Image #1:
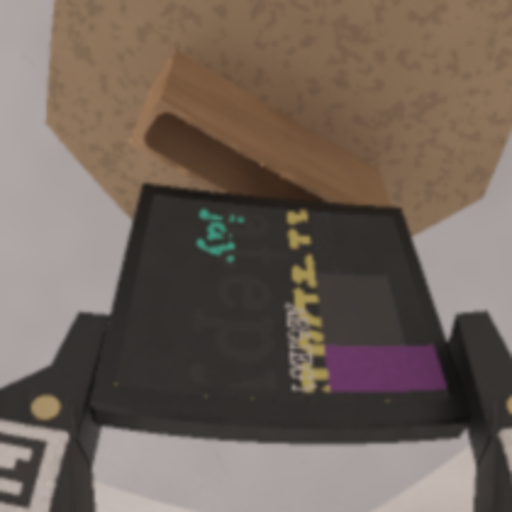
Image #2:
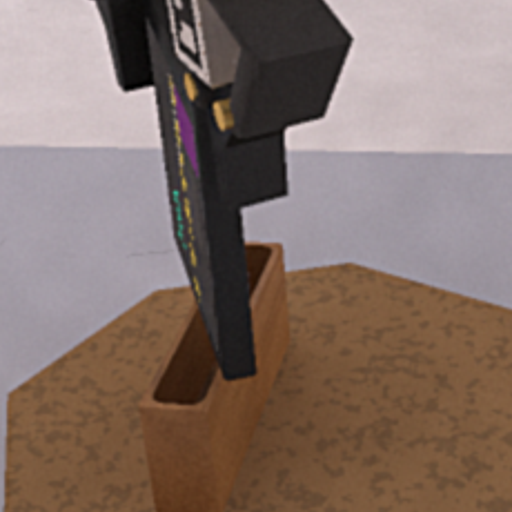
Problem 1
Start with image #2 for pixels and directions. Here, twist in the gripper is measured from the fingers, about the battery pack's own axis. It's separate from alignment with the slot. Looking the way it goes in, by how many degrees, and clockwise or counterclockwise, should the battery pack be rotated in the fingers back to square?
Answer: It should be rotated 9° counterclockwise back to square.

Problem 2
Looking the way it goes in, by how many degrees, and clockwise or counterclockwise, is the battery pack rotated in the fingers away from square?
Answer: It's rotated 9° clockwise away from square.

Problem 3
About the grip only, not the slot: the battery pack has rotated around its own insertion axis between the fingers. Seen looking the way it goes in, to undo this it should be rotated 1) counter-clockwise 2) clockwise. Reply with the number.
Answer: 1

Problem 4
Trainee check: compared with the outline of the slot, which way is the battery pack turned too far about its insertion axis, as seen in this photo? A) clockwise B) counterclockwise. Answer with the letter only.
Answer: B

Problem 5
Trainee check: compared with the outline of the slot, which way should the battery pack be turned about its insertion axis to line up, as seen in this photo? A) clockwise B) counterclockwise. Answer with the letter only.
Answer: A

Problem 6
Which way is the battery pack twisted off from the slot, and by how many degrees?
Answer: Counterclockwise, 26°

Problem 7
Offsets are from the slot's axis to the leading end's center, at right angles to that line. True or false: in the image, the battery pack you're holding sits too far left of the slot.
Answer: True

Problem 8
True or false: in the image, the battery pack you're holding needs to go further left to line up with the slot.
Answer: False

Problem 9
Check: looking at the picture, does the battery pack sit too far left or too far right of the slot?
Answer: Too far left
